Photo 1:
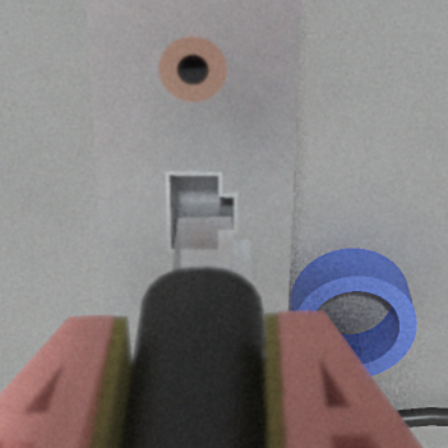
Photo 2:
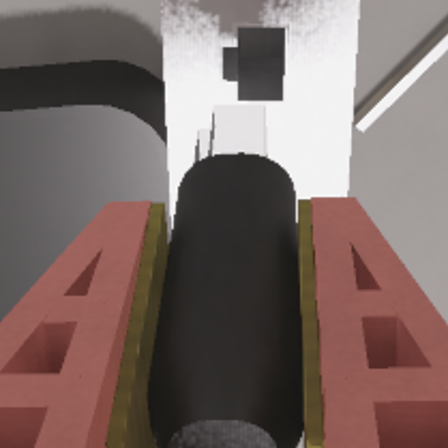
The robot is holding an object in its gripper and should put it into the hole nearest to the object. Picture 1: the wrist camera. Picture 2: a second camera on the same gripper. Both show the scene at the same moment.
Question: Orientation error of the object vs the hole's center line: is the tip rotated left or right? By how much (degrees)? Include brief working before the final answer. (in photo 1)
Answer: Tip at [206, 256]
30 mm back along its center line: [198, 405]
If it were straight, that would be at [198, 405]
The difference has a component of 0.0 px right
At about 9.86 px/mm, that's 0.0 / 9.86 = 0.0 mm
Its tail end leans asin(0.0 / 30) = 0° that way
Answer: 0 degrees
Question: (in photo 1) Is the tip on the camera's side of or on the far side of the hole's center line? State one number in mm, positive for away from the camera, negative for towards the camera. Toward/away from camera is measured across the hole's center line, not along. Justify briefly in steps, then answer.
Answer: Photo 1: tip at [206, 256], hole at [194, 212]
Photo 2: tip at [241, 143], hole at [260, 64]
Let g be the gap along the axis, d the offset away from photo 1's camera, and s the offset to the right in photo 1
s ≈ 2.1 mm
In photo 1 it looks 5.4 mm out along the axis: 0.47 g + 0.88 d - 0.01 s = 5.4
In photo 2 it looks 10.3 mm out along the axis: 0.43 g - 0.9 d - 0.05 s = 10.3
Solving: g = 17.5 mm, d = -3.2 mm
Answer: -3.2
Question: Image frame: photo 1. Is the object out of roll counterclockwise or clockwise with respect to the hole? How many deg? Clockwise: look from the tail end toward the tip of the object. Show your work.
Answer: Across its tip, its midline runs from [172, 257] to [241, 256]
Matched to the hole, that would run from [172, 256] to [241, 257]
So it's rolled about 2° counterclockwise
Answer: counterclockwise, 2 degrees
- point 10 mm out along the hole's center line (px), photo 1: [191, 247]
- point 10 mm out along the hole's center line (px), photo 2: [259, 96]
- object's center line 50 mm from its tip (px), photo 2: [224, 431]
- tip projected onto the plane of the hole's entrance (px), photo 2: [244, 82]
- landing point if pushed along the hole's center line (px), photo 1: [210, 194]
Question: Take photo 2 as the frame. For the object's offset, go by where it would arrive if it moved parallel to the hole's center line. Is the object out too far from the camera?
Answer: Yes
